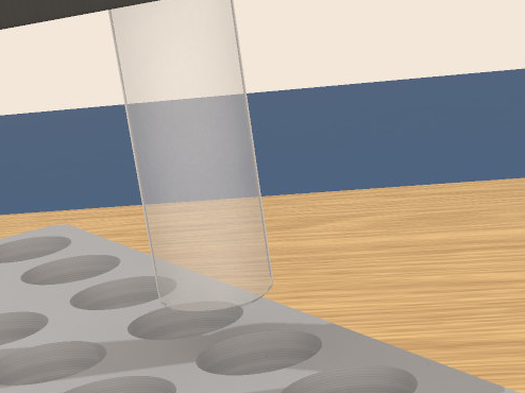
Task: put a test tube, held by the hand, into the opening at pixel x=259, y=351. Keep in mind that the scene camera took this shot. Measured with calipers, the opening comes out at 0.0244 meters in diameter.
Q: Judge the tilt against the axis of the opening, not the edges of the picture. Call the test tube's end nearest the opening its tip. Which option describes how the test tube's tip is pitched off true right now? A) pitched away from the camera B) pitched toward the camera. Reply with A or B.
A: A
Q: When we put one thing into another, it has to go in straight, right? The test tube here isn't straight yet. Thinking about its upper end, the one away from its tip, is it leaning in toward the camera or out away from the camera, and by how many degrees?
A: In toward the camera, 4 degrees.
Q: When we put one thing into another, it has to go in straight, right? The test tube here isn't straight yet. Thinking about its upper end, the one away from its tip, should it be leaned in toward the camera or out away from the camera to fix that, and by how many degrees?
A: Out away from the camera, 4 degrees.
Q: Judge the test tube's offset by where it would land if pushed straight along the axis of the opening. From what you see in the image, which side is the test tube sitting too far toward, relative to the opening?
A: The left
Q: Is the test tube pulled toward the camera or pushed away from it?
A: pushed
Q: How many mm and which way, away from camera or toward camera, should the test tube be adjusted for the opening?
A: 9.3 mm toward the camera.
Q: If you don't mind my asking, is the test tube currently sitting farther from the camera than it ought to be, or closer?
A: farther
